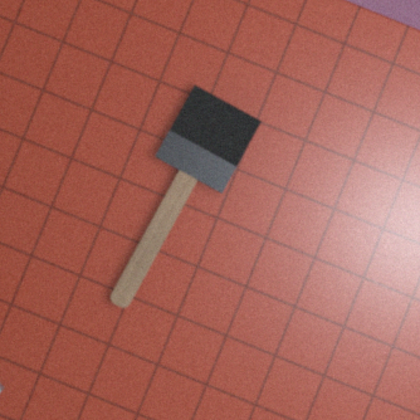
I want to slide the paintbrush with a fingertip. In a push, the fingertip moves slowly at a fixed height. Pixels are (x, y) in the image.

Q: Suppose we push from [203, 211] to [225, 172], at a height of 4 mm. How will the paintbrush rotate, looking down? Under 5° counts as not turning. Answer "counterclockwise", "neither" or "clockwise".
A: counterclockwise

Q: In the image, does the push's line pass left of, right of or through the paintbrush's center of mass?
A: Right of it

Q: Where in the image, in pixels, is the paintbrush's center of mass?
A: [188, 175]
